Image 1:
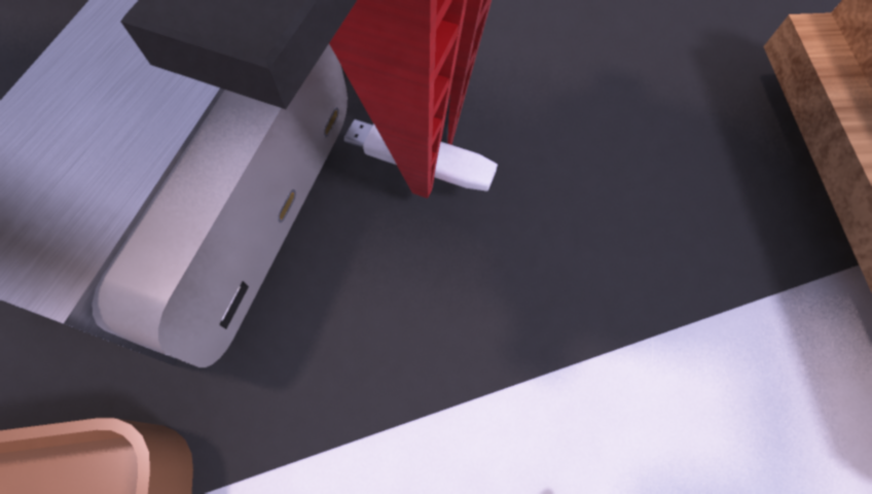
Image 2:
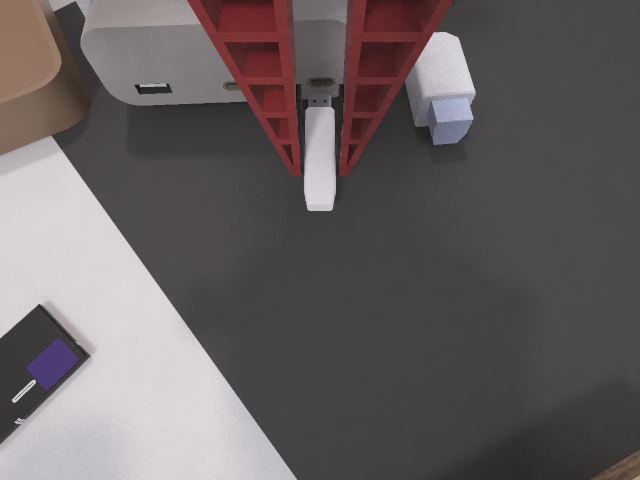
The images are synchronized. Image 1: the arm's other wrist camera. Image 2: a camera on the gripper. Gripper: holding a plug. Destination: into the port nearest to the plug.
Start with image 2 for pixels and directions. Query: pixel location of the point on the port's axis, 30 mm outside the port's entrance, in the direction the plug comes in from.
(324,150)

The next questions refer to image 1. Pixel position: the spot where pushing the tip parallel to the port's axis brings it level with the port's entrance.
(331,125)

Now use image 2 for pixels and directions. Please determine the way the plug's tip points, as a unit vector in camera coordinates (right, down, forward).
[0.00, -0.91, 0.41]

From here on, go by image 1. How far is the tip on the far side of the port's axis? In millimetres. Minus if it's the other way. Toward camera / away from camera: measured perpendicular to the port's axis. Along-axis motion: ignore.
0.2

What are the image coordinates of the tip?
(349,130)

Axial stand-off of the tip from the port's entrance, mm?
6.1 mm

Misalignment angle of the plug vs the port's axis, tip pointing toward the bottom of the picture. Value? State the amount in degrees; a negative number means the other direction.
-1.8

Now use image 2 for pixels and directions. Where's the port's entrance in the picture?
(320,82)

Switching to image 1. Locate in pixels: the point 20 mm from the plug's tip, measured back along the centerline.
(410,150)

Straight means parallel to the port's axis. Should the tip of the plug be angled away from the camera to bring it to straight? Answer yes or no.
no

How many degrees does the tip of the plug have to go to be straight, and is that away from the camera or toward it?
1.6°, toward the camera

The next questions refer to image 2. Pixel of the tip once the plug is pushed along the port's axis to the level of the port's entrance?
(319,83)

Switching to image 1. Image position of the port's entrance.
(331,122)

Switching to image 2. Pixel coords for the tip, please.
(319,96)

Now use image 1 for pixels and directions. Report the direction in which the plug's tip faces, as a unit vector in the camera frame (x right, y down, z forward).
[-0.93, -0.34, 0.15]

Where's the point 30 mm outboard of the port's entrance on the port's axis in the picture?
(424,149)

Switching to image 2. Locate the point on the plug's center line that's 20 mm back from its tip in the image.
(319,141)

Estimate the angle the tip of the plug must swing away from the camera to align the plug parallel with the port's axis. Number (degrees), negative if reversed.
-0.4

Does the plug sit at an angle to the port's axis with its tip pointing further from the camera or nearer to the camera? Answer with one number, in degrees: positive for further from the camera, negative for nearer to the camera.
0.4
